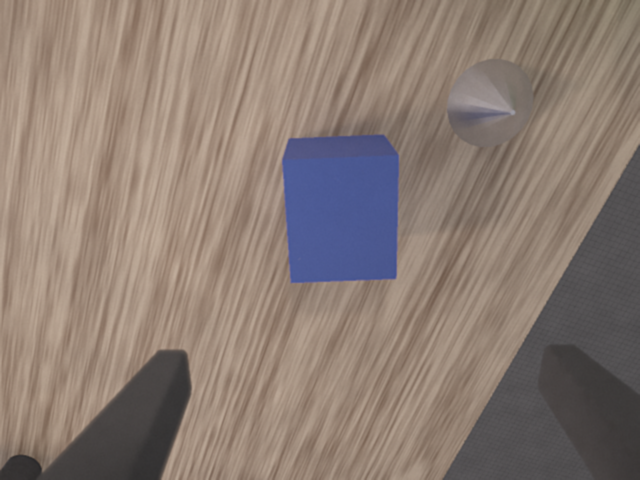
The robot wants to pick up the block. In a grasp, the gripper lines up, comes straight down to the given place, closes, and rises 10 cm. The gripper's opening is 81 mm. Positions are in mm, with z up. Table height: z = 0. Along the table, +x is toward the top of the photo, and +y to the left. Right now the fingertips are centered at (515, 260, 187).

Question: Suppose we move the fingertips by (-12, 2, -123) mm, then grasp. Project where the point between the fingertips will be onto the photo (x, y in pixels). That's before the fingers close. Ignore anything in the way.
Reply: (336, 228)

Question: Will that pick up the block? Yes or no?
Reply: No
